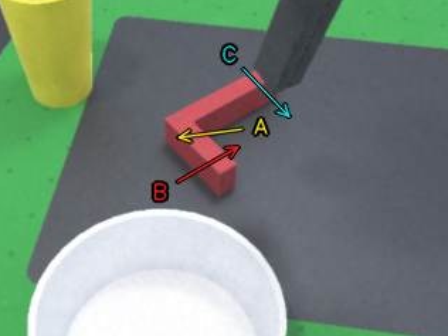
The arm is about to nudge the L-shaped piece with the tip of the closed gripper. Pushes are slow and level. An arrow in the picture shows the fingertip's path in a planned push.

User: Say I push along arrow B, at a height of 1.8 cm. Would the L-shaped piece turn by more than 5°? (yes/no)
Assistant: yes
